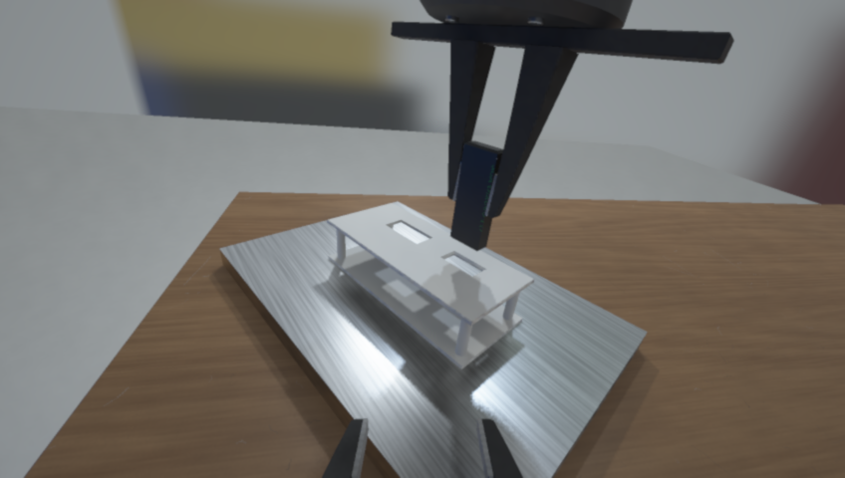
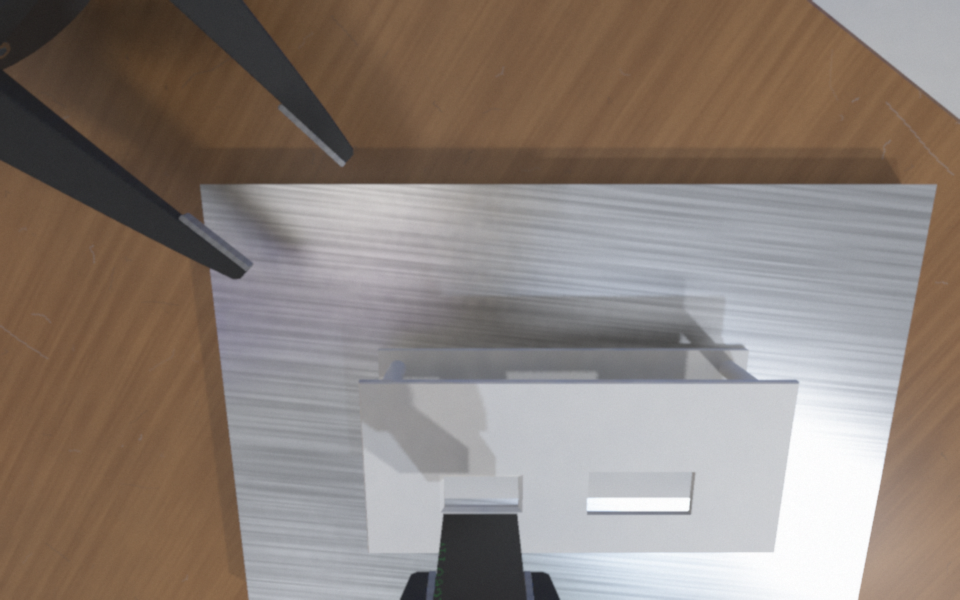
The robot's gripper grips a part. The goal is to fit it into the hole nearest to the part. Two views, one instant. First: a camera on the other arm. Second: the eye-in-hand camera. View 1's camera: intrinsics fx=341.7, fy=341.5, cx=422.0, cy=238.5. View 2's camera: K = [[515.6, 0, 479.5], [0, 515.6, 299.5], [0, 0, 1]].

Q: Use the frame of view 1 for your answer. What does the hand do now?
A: It's lined up and straight, so slide it straight in.

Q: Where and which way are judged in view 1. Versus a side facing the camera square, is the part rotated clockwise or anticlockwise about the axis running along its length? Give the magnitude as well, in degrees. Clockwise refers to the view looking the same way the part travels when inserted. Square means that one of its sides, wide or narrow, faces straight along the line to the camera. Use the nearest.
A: 35° clockwise
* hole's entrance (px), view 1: (463, 262)
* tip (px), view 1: (467, 243)
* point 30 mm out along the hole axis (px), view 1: (473, 206)
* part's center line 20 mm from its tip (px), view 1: (474, 204)
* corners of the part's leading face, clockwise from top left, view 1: (452, 238), (458, 235), (483, 248), (476, 251)
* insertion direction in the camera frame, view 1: [-0.10, 0.87, 0.48]
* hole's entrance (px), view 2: (481, 493)
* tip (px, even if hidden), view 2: (480, 523)
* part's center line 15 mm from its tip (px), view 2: (480, 571)
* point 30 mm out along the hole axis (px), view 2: (481, 584)
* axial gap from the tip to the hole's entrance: 11.1 mm
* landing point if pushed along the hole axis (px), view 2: (480, 494)
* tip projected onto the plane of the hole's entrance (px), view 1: (463, 263)
